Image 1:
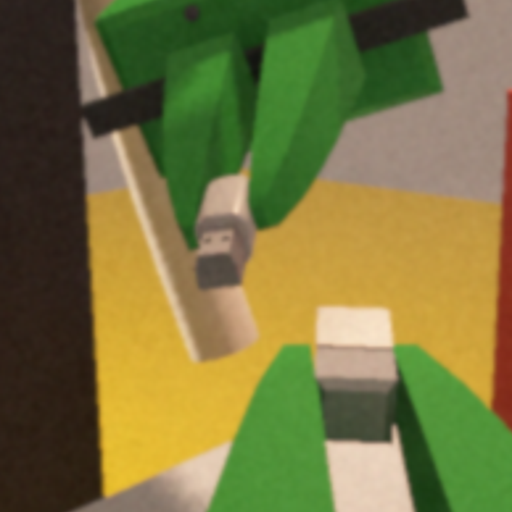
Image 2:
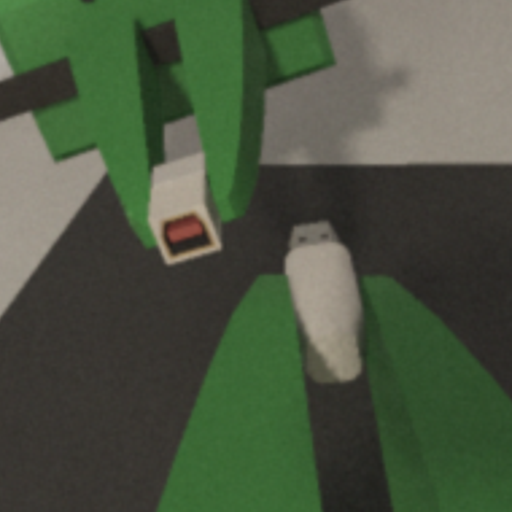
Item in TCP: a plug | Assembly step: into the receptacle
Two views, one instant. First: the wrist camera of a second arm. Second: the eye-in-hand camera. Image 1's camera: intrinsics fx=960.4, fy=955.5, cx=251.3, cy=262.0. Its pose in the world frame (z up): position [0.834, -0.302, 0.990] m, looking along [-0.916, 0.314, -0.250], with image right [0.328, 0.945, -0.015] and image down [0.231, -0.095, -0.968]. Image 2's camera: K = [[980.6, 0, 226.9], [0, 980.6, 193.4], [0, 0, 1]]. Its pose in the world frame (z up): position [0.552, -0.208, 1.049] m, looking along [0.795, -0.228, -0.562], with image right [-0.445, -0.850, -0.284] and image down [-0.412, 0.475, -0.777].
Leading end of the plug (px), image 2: [313, 242]
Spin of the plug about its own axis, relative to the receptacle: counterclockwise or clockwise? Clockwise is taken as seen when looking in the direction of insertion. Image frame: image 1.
Clockwise
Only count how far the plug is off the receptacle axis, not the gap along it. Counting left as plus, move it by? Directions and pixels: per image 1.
-24.1 mm
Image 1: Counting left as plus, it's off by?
24.1 mm
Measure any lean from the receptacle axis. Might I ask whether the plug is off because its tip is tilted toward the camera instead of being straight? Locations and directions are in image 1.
No
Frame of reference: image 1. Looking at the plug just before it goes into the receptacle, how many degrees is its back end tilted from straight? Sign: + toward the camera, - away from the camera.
+5°
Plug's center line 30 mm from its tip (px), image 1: [233, 203]
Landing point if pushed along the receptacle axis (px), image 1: [202, 319]
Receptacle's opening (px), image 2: [185, 234]
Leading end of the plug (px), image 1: [216, 271]
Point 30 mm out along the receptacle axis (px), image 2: [182, 325]
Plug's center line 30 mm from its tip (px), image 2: [329, 334]
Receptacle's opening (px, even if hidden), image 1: [351, 337]
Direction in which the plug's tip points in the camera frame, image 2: [0.01, -0.38, 0.92]
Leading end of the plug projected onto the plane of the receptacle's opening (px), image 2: [302, 188]
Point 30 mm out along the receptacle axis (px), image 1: [349, 266]
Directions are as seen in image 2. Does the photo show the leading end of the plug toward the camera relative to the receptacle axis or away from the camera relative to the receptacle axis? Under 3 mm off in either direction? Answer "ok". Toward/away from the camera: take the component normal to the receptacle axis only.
Toward
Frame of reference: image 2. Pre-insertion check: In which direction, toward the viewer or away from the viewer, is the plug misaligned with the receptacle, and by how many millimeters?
Toward the viewer, 7.9 mm
